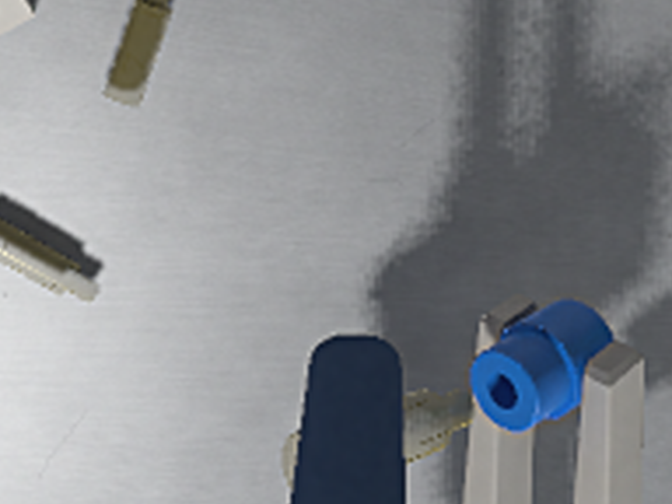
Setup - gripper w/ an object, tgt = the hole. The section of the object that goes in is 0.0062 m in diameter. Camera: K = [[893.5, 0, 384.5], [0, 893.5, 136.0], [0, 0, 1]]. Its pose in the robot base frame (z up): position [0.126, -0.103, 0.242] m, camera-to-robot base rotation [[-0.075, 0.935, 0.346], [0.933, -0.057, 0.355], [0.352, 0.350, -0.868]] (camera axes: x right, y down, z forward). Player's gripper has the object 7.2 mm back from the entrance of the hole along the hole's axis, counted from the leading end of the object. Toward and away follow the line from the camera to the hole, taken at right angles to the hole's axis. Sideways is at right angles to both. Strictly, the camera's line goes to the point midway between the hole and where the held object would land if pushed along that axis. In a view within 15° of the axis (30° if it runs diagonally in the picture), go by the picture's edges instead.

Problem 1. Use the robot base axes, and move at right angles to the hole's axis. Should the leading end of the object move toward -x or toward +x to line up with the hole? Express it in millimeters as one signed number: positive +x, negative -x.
-1.6
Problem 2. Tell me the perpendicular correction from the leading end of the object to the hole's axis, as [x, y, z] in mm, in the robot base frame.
[-1.6, 1.1, 2.5]
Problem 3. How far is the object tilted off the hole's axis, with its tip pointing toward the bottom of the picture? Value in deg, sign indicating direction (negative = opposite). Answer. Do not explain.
7
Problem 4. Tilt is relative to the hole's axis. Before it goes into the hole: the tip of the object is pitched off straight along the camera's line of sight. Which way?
Away from the lens
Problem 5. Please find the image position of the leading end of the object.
(463, 407)
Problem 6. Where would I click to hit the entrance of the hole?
(502, 391)
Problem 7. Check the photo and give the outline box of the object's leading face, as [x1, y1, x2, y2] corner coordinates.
[449, 389, 476, 424]
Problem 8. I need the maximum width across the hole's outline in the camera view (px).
40
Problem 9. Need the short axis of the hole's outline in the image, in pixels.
26
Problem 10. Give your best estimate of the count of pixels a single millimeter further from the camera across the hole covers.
3.8
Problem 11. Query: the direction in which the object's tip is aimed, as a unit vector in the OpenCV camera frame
[0.70, -0.03, 0.71]
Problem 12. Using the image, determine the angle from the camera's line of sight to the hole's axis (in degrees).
47
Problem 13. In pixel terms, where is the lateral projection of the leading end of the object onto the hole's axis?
(476, 407)
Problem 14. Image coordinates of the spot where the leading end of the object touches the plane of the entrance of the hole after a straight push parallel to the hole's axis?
(489, 391)
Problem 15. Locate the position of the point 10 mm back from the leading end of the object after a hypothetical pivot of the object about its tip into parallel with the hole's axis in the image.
(424, 430)
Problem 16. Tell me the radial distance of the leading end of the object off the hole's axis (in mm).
3.2
